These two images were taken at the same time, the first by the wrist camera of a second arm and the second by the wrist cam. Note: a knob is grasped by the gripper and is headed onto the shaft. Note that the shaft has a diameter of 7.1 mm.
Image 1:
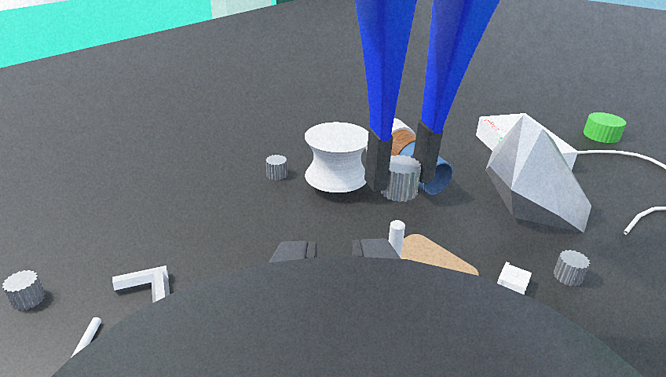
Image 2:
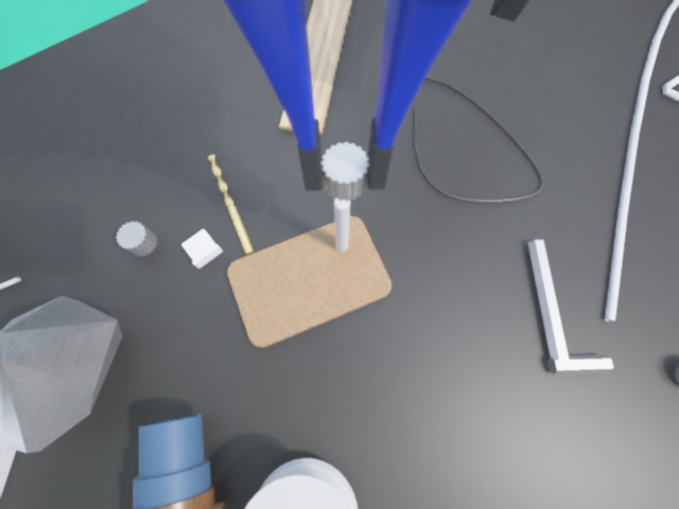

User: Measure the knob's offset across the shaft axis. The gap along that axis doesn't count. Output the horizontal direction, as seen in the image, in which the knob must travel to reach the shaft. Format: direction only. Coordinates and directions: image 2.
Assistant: left

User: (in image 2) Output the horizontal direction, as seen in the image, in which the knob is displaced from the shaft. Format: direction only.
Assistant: right

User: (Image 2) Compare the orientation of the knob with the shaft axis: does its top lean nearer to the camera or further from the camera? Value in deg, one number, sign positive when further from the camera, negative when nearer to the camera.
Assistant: 0
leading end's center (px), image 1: (398, 191)
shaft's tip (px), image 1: (397, 223)
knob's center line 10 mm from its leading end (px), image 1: (400, 172)
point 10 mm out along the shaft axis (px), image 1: (399, 206)
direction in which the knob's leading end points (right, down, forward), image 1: [-0.02, 0.84, 0.54]
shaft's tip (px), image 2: (341, 201)
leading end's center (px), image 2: (344, 182)
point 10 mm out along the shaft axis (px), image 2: (341, 190)
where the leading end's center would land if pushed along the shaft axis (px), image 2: (344, 202)
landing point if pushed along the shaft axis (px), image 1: (395, 223)
